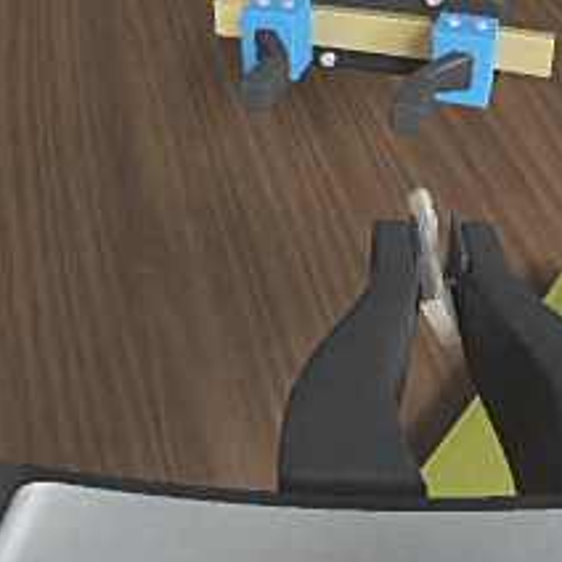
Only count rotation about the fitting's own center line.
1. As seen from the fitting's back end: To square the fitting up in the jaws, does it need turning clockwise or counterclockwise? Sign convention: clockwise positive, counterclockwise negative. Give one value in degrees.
29.1
